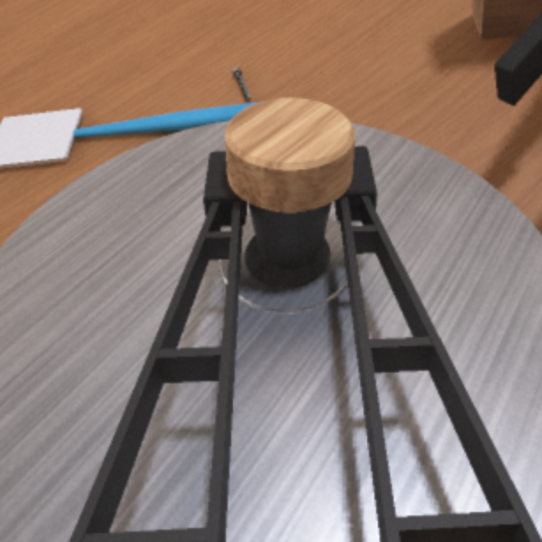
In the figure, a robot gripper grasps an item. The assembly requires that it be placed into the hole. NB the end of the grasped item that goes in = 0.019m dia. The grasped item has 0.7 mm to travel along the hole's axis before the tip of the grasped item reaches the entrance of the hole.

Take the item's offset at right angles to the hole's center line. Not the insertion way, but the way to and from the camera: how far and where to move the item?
1.6 mm closer to the camera

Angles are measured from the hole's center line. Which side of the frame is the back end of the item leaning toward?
Right

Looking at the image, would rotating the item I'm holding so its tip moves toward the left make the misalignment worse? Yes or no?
Yes

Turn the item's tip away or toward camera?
away

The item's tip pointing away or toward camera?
toward

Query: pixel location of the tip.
(290, 245)

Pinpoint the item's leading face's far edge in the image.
(289, 224)

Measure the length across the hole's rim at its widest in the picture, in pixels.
86 px

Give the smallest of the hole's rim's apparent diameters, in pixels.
66 px

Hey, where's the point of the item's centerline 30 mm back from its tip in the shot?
(290, 137)

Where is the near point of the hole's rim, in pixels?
(288, 288)

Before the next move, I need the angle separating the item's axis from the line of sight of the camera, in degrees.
46°

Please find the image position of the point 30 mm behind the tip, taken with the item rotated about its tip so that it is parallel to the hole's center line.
(286, 143)

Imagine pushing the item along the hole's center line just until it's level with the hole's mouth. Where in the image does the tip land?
(290, 248)

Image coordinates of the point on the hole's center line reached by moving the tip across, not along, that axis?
(287, 251)
